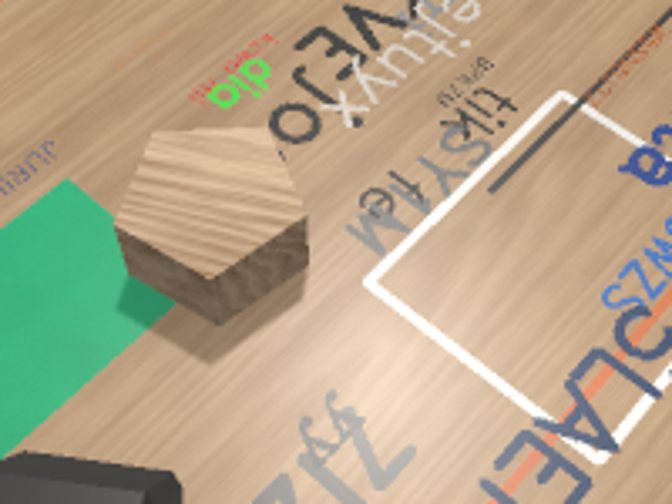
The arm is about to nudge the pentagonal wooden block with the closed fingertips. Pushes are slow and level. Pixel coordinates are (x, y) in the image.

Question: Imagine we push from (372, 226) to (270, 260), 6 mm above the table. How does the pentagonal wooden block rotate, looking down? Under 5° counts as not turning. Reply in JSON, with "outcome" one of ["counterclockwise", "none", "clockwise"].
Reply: {"outcome": "clockwise"}
